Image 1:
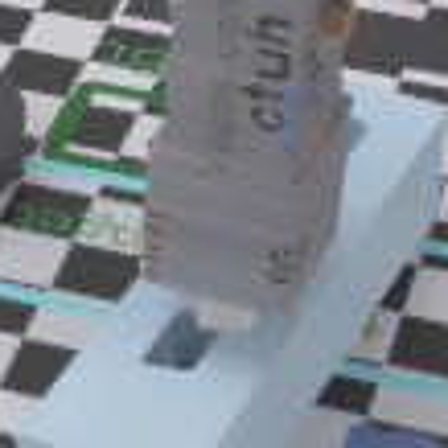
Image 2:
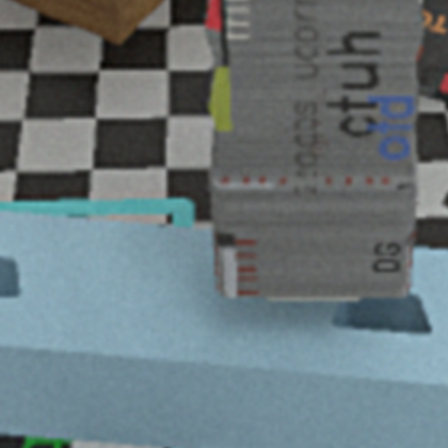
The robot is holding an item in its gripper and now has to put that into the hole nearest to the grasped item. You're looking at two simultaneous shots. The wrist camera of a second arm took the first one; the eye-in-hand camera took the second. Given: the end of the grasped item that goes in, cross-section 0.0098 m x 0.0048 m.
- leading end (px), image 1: [235, 307]
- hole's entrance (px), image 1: [183, 342]
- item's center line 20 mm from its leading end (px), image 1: [250, 138]
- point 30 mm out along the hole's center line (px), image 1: [198, 89]
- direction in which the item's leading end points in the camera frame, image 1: [0.02, 0.89, 0.45]
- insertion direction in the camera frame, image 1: [0.04, 0.88, 0.48]
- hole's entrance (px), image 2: [382, 310]
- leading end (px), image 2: [313, 283]
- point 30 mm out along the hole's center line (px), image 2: [408, 91]
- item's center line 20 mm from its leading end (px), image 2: [314, 143]
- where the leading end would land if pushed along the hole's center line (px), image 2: [313, 285]
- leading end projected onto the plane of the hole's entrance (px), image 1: [235, 310]

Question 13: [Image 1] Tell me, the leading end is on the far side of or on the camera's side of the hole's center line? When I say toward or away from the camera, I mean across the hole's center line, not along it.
far side

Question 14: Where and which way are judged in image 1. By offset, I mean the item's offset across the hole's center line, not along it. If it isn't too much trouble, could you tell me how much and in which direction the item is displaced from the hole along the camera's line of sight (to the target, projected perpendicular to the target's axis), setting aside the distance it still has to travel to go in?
5.9 mm away from the camera

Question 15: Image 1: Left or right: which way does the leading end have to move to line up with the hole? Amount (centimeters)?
0.48 cm left

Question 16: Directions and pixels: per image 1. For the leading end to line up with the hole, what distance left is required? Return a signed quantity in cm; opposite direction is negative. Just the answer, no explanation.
0.48

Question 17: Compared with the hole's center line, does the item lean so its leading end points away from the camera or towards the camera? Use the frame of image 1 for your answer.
towards

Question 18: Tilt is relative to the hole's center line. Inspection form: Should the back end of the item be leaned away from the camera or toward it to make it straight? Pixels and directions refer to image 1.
The back end should be leaned 2° toward the camera.

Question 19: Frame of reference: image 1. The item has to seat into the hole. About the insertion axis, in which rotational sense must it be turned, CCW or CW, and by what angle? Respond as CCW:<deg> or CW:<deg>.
CW:4
